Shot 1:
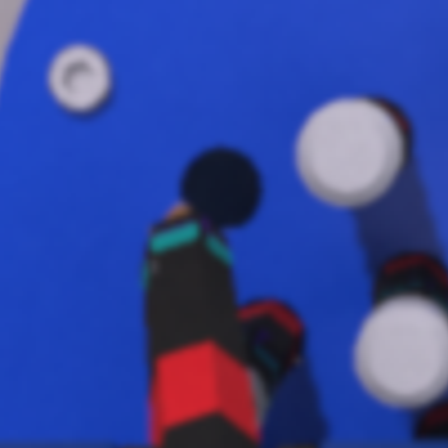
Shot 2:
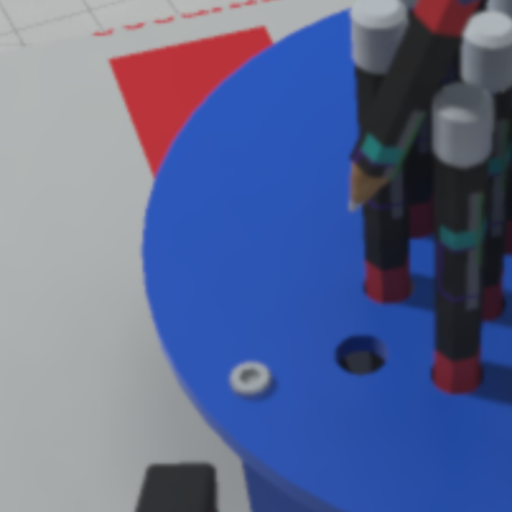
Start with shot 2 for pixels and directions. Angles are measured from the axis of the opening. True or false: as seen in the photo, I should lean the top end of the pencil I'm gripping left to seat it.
True
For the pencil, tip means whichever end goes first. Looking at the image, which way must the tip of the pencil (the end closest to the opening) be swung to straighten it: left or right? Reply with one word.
right
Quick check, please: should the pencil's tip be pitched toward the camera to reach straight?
Yes
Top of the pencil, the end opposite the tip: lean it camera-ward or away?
Away
